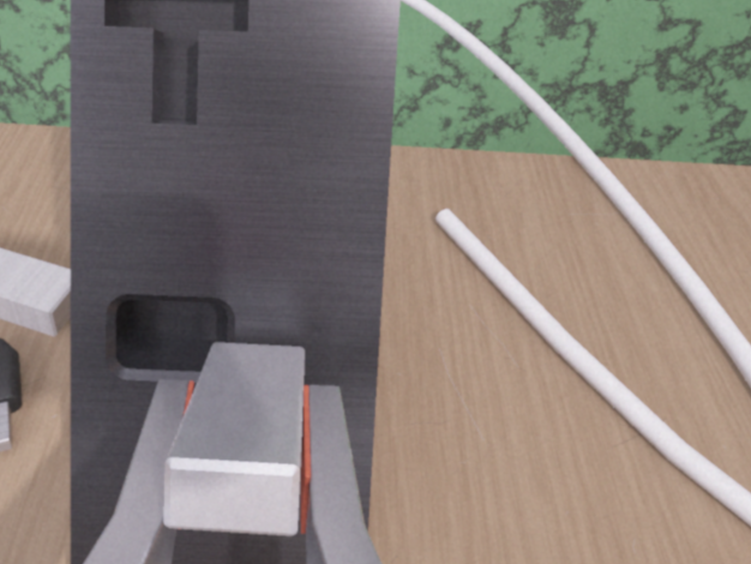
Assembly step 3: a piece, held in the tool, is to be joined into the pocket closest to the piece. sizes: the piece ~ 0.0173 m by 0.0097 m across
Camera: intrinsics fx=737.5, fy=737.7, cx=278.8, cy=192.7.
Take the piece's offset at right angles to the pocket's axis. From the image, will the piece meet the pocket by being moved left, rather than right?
Yes
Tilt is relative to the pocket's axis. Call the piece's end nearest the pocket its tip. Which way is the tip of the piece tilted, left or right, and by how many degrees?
Right, 2 degrees
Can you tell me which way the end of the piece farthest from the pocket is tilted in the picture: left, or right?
Left
